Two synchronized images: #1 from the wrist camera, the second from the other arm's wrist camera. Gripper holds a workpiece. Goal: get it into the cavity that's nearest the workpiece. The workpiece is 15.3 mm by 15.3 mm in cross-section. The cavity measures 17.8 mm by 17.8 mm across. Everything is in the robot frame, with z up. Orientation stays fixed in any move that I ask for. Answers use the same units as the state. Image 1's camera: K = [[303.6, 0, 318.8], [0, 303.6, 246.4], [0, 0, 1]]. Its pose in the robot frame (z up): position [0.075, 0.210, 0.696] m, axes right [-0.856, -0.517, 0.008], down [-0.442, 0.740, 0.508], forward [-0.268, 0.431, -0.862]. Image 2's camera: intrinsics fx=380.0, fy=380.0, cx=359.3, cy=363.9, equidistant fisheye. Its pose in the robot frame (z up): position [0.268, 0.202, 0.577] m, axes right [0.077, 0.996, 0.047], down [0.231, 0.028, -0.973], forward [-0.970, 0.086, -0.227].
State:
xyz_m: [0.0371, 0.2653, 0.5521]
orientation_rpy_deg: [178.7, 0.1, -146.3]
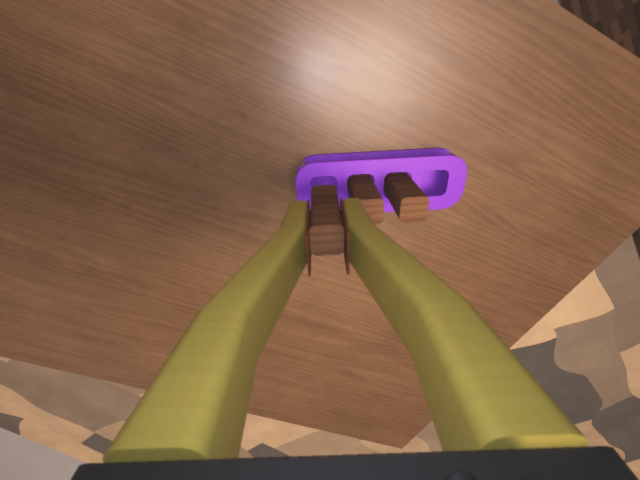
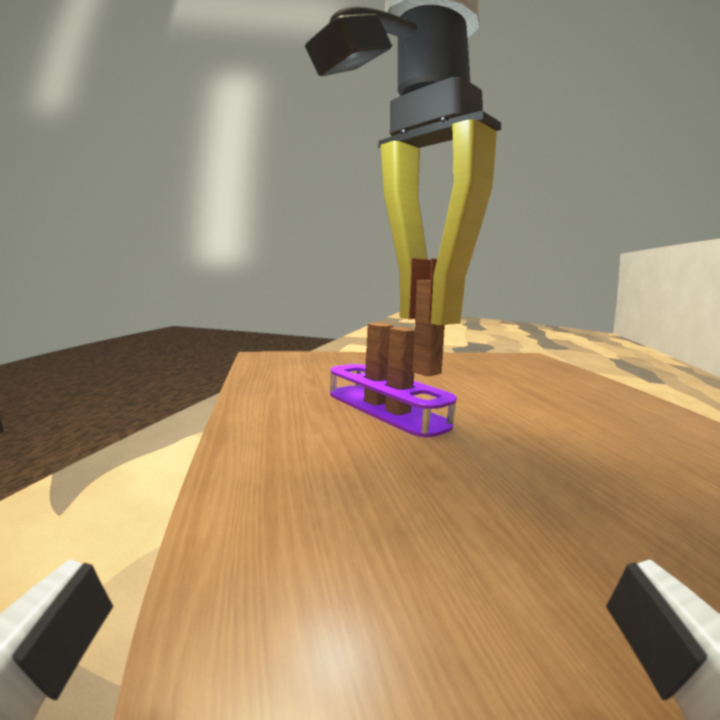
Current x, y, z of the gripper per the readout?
[0.0371, 0.2653, 0.5521]
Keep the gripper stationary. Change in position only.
[0.0000, 0.0000, 0.0000]
